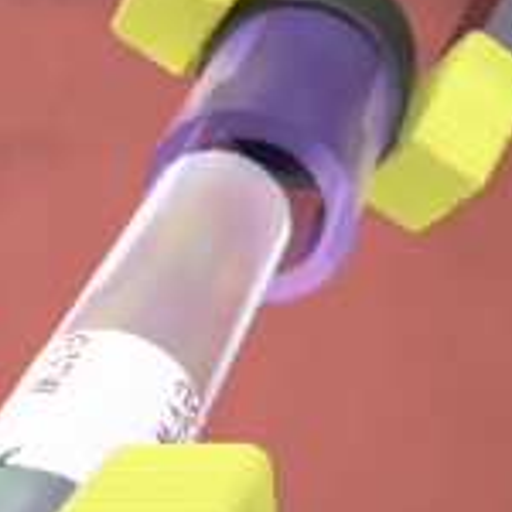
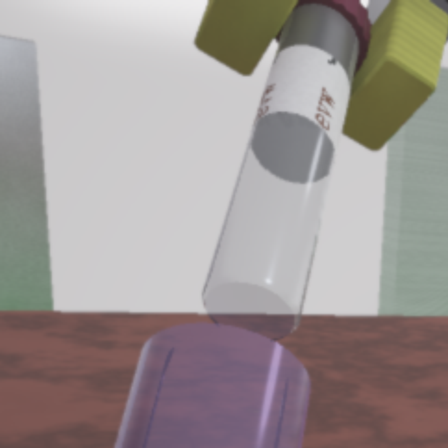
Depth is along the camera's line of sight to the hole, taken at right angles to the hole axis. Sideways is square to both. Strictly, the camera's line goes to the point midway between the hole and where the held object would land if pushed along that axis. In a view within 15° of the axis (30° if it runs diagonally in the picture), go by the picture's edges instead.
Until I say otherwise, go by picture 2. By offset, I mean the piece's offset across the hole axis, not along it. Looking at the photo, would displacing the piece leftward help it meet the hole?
Yes
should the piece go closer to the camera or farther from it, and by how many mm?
farther from the camera, 3 mm
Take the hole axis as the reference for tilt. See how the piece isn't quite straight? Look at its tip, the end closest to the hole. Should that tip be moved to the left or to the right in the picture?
Right
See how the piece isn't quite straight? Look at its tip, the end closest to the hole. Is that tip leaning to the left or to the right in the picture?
Left
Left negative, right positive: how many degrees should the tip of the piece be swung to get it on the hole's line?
2°
